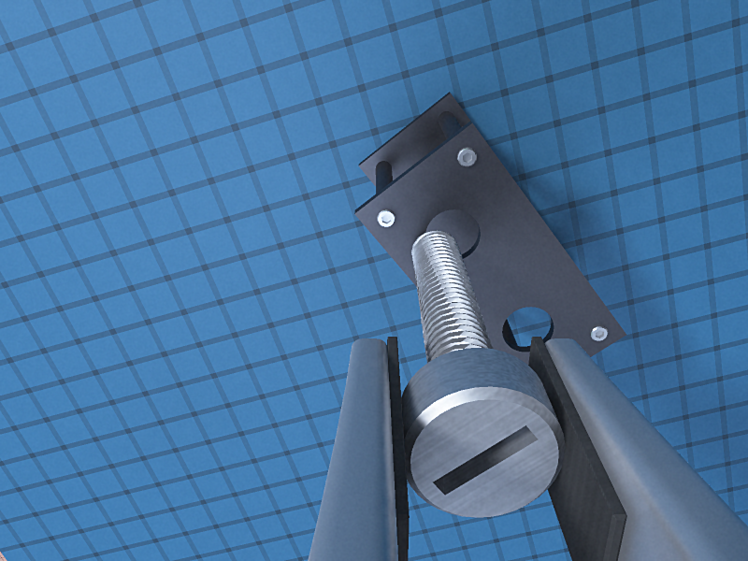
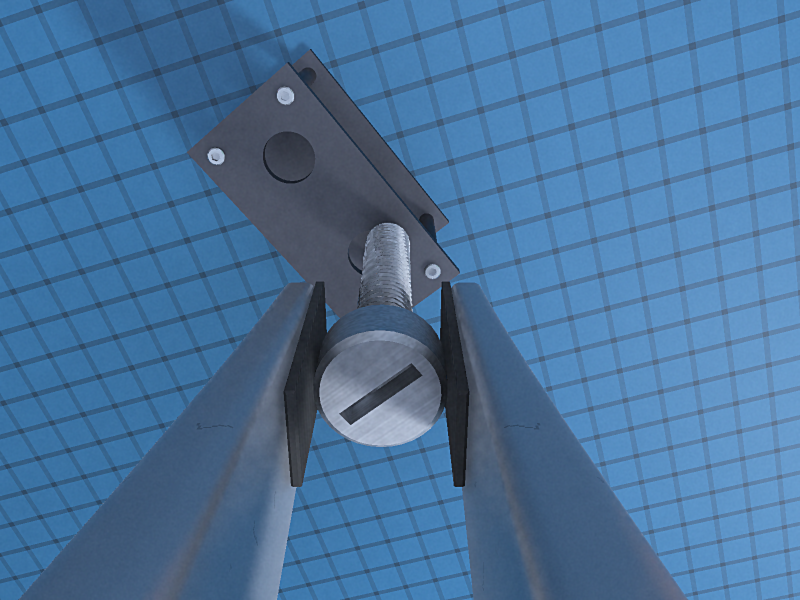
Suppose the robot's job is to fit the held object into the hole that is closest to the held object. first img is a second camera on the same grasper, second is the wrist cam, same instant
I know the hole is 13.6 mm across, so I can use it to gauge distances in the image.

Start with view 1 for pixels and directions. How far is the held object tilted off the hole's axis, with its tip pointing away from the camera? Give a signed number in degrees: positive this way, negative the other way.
0
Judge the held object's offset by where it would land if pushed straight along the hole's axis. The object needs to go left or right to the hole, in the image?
Right
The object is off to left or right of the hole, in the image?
Left
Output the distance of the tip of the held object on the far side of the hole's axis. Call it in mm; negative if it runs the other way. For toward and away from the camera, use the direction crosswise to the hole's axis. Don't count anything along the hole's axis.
2
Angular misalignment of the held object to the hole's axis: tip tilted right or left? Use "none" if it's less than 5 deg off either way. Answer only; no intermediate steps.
none
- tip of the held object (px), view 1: [435, 251]
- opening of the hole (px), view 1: [452, 235]
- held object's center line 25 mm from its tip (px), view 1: [445, 295]
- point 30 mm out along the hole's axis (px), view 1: [469, 286]
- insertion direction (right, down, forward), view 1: [0.00, -0.41, 0.91]
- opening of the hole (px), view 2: [372, 254]
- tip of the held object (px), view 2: [387, 242]
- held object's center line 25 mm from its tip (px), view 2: [386, 276]
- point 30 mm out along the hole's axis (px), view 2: [367, 297]
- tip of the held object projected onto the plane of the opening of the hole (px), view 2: [387, 241]
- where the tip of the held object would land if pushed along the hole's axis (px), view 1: [435, 249]
